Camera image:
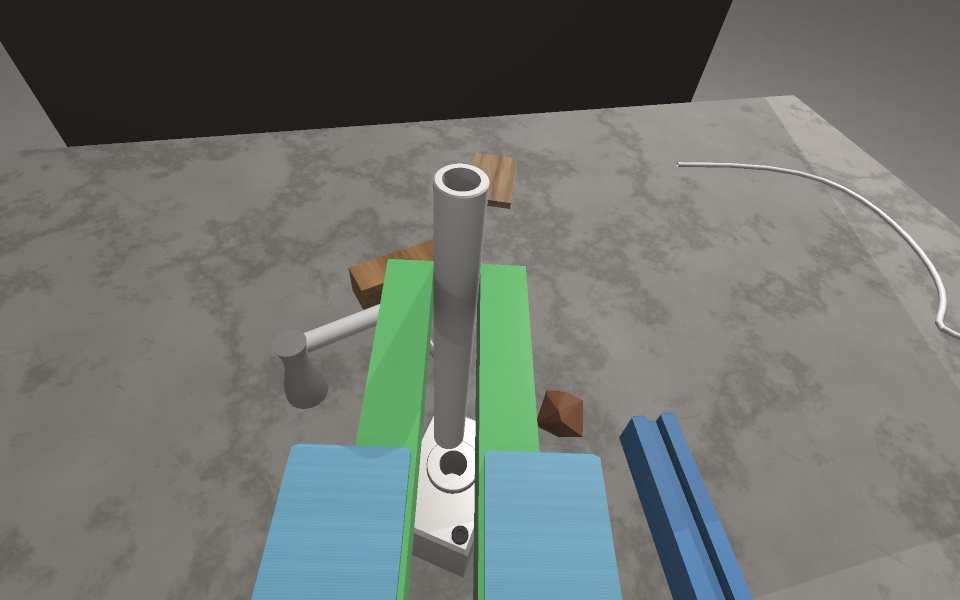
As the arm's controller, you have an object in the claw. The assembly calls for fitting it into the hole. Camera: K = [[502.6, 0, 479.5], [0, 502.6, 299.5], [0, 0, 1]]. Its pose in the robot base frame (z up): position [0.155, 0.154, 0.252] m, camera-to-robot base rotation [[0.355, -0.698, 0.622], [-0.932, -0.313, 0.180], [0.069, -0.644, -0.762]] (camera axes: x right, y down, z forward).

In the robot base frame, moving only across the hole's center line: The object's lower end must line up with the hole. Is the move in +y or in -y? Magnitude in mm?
2.6 mm -y

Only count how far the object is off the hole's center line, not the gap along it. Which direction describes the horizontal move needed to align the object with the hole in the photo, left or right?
Right

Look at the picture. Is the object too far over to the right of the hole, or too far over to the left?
left

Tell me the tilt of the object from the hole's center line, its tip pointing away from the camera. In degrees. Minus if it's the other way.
0

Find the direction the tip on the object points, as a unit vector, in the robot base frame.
[0.00, 0.00, -1.00]

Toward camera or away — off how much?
0.9 mm away from the camera.

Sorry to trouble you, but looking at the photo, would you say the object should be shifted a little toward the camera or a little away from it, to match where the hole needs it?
toward

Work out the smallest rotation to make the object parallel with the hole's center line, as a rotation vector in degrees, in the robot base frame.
[0, 0, 0]

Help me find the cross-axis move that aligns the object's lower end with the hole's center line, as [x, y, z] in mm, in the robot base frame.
[0.0, -2.6, 0.0]
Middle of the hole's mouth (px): (453, 463)
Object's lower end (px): (448, 434)
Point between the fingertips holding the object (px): (456, 280)
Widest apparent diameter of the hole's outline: 28 px
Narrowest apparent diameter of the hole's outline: 27 px
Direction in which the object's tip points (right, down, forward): [-0.07, 0.64, 0.76]
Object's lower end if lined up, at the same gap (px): (455, 437)
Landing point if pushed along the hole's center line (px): (447, 461)
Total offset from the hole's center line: 2.6 mm
